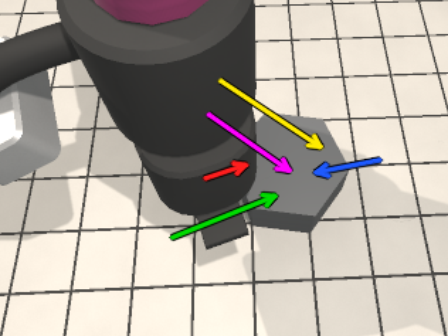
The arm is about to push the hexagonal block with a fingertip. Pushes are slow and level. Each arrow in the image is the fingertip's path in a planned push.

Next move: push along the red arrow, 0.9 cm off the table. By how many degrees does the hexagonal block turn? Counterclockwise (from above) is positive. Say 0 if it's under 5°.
-9
